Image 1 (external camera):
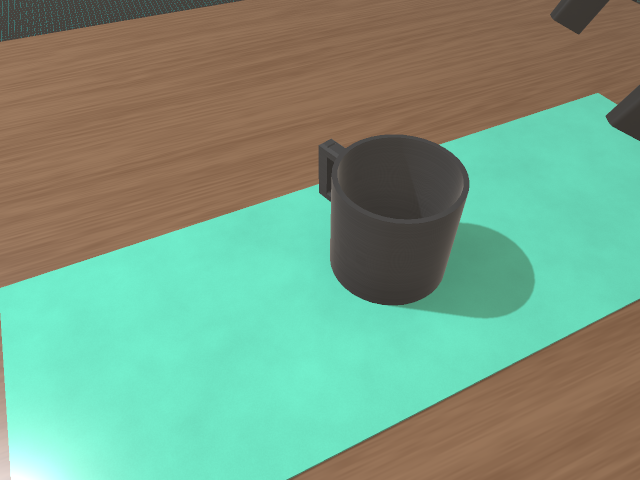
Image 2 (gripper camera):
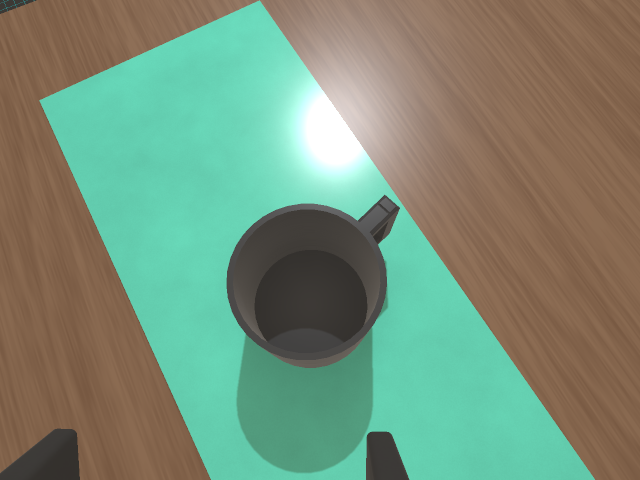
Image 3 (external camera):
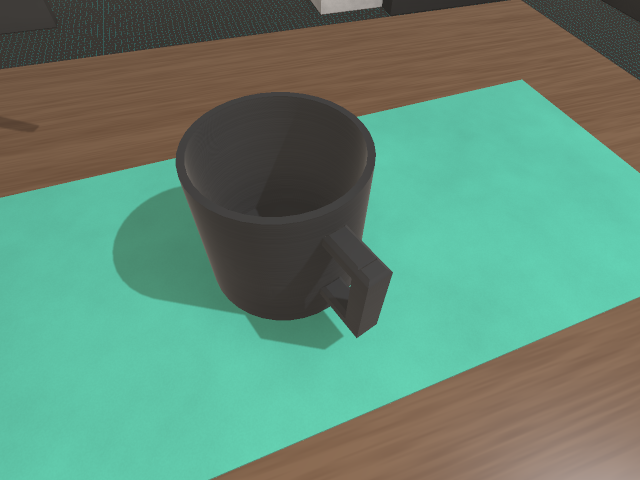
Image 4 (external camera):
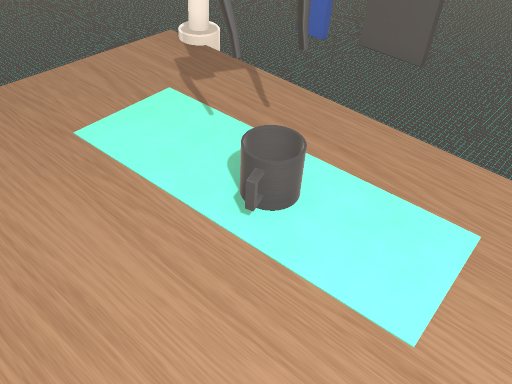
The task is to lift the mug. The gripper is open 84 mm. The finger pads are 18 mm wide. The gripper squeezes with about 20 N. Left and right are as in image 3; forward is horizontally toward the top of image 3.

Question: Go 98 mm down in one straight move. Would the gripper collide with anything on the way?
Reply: No
